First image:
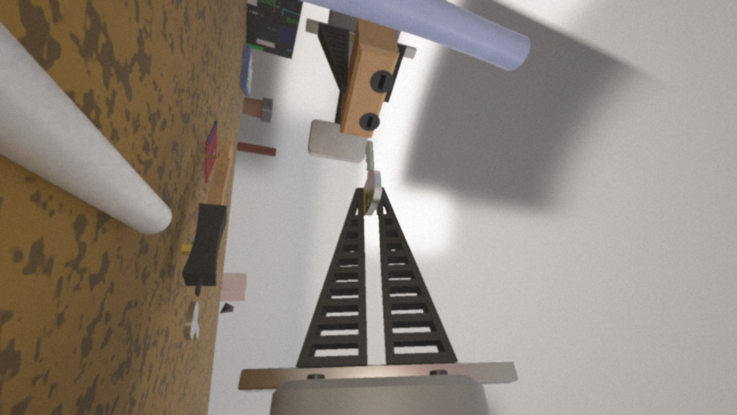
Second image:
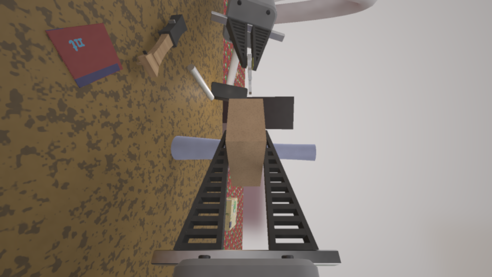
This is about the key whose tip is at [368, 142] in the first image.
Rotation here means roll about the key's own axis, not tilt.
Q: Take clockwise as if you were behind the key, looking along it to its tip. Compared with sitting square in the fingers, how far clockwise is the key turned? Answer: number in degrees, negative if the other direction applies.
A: +19
